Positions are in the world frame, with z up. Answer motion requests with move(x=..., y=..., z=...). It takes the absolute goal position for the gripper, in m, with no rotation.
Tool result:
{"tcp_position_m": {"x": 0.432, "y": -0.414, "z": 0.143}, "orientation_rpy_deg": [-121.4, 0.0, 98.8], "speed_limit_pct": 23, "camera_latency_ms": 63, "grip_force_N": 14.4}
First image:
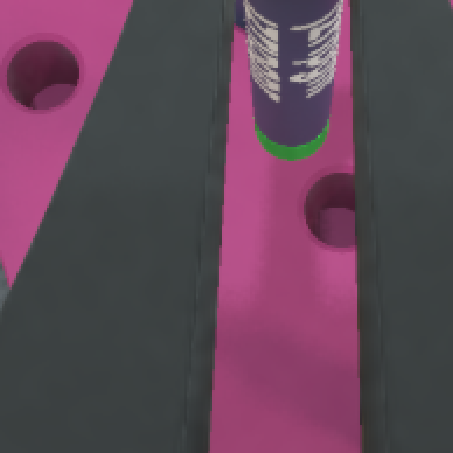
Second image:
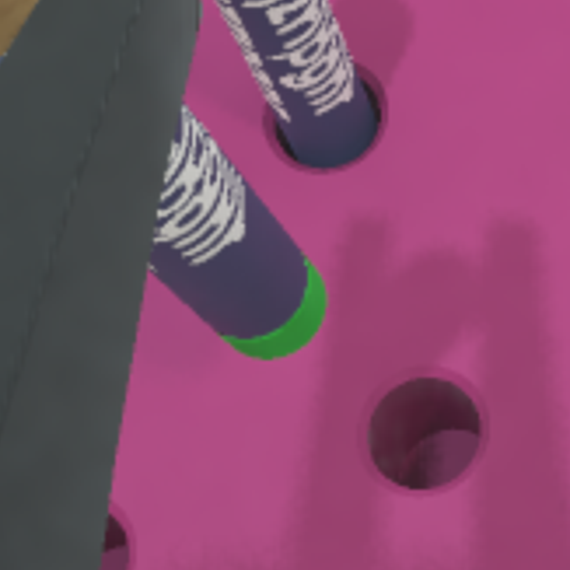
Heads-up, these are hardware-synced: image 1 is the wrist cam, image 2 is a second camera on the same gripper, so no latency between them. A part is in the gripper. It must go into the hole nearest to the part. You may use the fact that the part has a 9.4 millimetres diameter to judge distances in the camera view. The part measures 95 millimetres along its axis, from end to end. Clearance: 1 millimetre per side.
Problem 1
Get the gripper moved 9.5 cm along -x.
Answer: move(x=0.337, y=-0.414, z=0.143)
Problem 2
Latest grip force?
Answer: 14.4 N
